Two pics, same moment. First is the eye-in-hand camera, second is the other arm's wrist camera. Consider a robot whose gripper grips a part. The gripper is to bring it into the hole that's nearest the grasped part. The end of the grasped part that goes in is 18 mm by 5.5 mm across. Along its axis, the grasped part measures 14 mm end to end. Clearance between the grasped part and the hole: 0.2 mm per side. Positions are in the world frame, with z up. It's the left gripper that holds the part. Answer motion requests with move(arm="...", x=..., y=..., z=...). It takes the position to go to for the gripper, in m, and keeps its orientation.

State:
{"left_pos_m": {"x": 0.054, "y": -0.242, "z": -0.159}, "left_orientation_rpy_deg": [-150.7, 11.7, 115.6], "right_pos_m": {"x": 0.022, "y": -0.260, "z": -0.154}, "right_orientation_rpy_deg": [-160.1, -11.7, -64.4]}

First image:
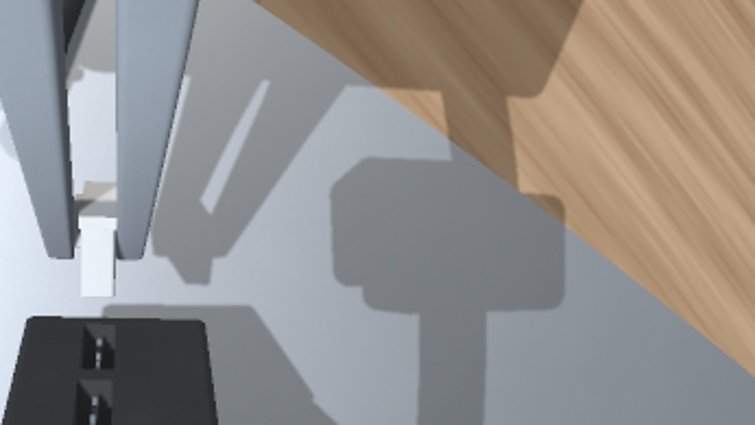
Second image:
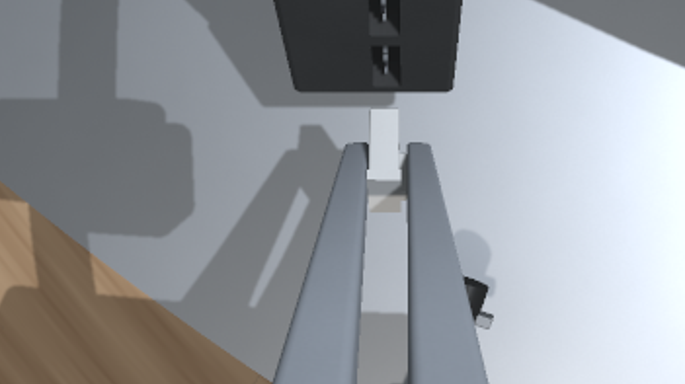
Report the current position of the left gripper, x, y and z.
{"x": 0.054, "y": -0.242, "z": -0.159}
